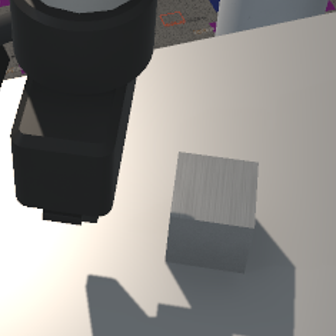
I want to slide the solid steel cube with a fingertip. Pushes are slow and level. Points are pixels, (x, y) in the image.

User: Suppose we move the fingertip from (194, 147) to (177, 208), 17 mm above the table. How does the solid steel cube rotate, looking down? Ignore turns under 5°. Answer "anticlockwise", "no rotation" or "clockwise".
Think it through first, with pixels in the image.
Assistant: In the image, it goes mostly down.
The center of mass is at (211, 212). Projected to the push's height, it's at (210, 218).
The push's line passes left of the center of mass.
Pushing down, left of the center of mass, turns it counterclockwise.
Answer: anticlockwise
